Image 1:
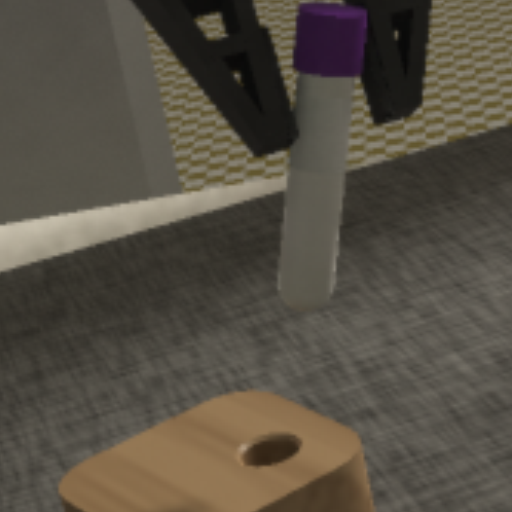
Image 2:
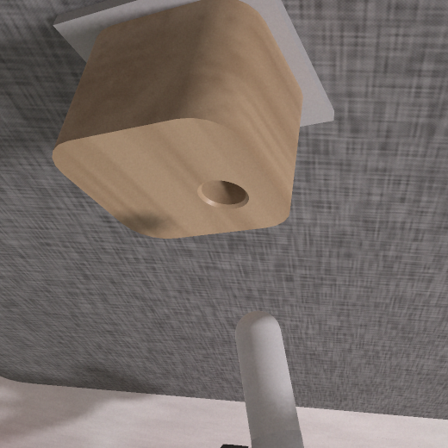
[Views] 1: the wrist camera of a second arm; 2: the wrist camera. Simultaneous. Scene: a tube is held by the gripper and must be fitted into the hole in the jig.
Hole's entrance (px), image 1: (268, 449)
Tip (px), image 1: (303, 309)
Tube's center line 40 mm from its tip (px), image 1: (328, 55)
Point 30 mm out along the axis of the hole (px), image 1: (230, 278)
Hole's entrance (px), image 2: (223, 195)
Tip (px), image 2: (254, 313)
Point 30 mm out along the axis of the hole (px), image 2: (197, 334)
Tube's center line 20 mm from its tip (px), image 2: (272, 419)
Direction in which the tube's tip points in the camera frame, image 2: [-0.20, -0.84, 0.51]
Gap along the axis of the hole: 23.5 mm
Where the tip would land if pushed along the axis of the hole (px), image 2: (268, 209)
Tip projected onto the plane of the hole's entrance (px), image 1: (331, 443)
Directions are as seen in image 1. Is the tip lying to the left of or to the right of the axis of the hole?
Right
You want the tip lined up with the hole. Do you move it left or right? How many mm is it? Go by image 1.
Left, 9.9 mm
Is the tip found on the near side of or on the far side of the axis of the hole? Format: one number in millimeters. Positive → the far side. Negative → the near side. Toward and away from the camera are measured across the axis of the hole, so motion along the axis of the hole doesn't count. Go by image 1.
-2.6
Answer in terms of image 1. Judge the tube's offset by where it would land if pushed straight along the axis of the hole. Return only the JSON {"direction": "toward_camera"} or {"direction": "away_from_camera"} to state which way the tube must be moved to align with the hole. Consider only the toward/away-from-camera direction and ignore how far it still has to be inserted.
{"direction": "away_from_camera"}
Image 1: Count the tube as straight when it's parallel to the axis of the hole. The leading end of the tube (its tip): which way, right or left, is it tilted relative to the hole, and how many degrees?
Left, 17°
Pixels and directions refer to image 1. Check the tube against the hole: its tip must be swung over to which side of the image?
Right
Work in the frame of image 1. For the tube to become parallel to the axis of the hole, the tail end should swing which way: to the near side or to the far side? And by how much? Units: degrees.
Near side, 3°
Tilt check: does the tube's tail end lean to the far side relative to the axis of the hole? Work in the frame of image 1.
Yes
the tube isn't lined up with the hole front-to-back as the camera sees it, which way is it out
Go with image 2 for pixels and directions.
back, away from the camera
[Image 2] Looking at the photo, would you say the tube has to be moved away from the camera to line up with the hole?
No
